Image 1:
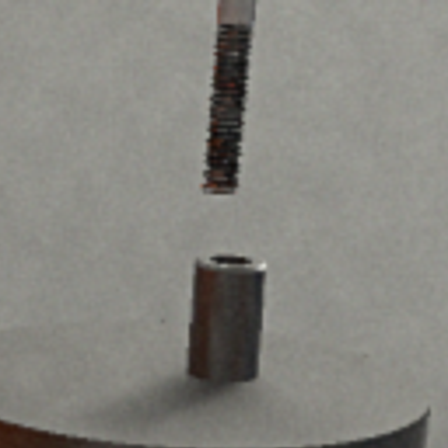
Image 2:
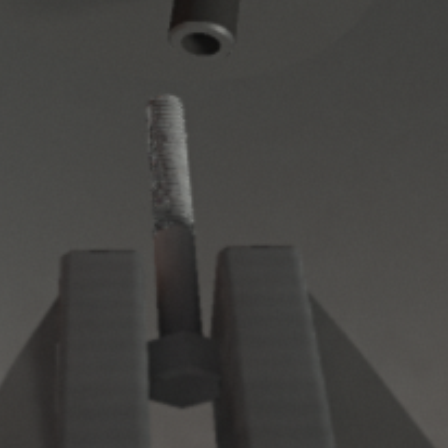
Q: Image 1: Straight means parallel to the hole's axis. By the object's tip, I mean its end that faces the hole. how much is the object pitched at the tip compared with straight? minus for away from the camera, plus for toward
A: +15°
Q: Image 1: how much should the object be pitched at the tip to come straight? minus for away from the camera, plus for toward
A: -15°
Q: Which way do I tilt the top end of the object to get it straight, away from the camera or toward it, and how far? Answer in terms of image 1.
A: Toward the camera, 15 degrees
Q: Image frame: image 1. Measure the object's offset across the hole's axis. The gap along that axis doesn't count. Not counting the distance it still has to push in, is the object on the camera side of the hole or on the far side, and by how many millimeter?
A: On the camera side, 3.0 mm.
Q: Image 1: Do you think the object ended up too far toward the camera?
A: Yes
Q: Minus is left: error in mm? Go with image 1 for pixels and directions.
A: -1.6 mm
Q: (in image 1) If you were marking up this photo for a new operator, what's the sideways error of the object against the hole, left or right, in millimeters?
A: Left, 1.6 mm
